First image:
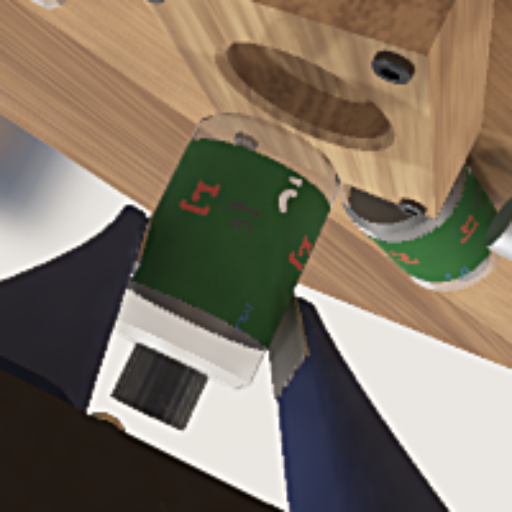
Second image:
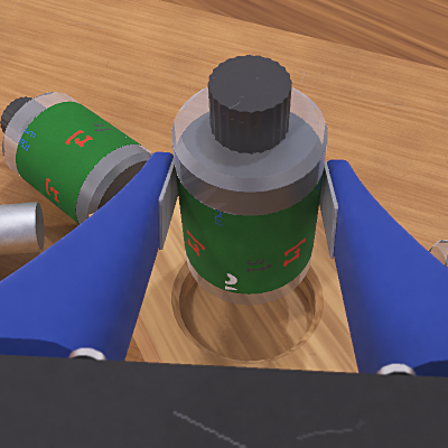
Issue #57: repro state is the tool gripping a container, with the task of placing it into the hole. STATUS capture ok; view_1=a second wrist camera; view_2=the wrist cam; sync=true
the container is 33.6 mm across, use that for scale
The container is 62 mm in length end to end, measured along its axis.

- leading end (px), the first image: (271, 150)
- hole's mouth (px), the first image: (302, 100)
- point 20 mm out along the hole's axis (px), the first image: (258, 183)
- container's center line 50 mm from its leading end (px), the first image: (172, 360)
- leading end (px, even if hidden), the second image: (248, 252)
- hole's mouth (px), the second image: (247, 295)
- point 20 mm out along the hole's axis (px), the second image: (249, 249)
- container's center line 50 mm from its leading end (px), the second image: (249, 123)
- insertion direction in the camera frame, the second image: [-0.01, 0.71, 0.70]
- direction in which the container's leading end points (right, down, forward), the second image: [0.01, 0.65, 0.76]
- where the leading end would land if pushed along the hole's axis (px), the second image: (247, 277)
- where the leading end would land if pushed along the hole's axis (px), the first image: (294, 106)

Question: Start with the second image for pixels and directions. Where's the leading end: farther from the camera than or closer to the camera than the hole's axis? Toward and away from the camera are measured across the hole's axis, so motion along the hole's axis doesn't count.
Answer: farther

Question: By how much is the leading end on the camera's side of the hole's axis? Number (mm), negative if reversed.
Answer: -6.0

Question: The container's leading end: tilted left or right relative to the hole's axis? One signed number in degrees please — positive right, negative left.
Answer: 1

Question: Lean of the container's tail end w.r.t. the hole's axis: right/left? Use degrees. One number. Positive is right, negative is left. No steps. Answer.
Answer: -1

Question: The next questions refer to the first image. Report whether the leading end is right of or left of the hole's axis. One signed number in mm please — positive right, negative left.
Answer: -0.8

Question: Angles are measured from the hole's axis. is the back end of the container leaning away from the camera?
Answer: no

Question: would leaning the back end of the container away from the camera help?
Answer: yes
